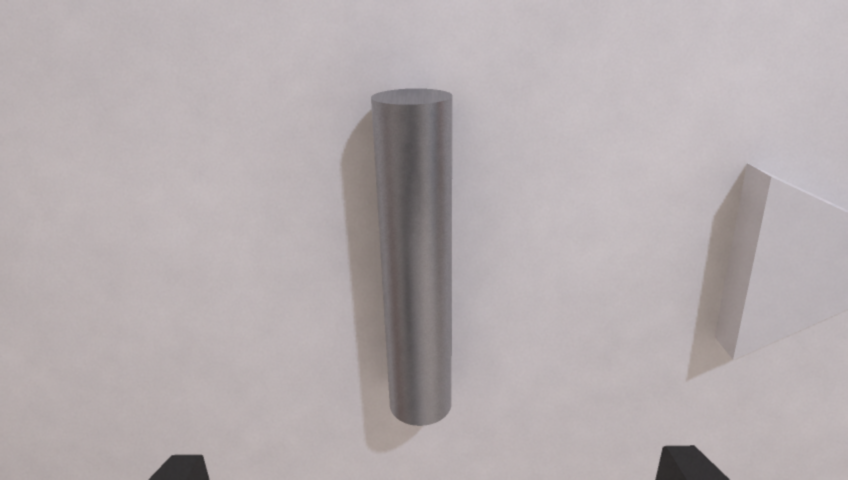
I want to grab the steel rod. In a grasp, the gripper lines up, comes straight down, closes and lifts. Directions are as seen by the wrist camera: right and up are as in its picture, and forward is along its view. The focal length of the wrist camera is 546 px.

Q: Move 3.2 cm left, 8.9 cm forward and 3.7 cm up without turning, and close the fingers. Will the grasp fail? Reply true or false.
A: false
